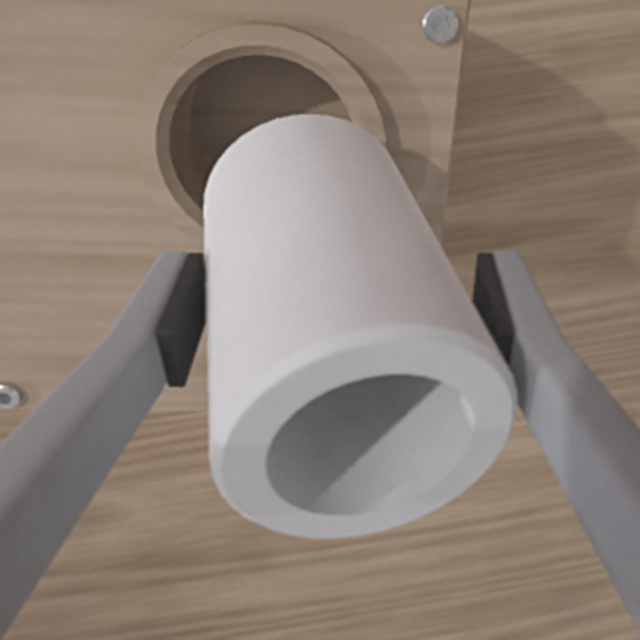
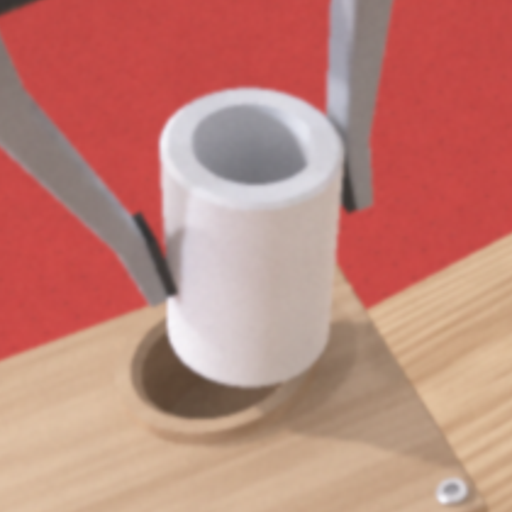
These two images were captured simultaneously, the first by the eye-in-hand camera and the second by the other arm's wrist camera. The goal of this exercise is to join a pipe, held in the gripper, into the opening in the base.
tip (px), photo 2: (249, 325)
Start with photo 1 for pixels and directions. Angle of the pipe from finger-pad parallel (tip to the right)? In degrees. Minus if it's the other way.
-13
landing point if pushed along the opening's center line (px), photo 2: (259, 358)
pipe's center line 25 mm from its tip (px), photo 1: (329, 292)
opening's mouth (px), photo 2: (215, 355)
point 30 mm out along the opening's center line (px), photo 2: (184, 259)
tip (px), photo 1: (305, 206)
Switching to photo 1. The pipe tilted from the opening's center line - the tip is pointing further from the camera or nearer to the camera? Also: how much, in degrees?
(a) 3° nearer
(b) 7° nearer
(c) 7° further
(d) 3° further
b
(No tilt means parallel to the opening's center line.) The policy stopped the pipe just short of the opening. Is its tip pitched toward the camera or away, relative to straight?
Its tip is pitched toward the camera.
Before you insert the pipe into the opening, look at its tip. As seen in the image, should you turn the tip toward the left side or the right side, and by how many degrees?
The right side, 12 degrees
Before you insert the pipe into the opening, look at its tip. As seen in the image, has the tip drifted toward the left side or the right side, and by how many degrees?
The left side, 12 degrees
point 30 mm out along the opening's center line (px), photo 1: (243, 215)
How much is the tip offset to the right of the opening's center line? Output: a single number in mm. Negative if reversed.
9.6
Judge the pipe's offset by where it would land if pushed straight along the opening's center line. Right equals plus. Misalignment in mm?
9.6 mm
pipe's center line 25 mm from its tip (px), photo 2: (251, 246)
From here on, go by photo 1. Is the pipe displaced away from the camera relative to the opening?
Yes
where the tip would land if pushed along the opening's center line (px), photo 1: (307, 185)
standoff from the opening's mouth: 10.9 mm
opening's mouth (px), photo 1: (262, 153)
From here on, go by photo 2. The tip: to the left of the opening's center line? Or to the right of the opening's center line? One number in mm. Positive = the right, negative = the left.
9.3
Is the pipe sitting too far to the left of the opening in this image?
No
